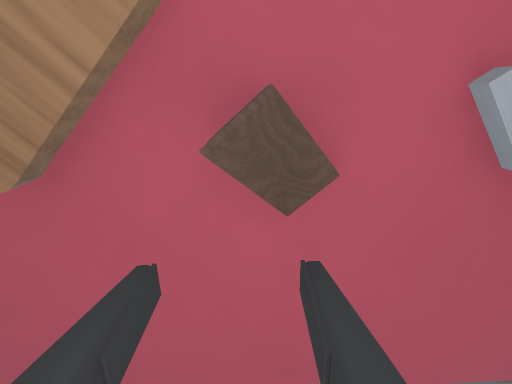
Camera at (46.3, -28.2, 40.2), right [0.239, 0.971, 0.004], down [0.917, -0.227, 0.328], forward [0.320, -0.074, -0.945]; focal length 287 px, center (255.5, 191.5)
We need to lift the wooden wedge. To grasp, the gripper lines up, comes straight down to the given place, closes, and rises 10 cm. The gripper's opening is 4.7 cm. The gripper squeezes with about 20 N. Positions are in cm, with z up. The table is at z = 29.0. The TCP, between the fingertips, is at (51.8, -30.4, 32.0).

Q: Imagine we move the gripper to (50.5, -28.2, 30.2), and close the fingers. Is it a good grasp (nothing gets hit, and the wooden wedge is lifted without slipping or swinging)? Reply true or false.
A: false
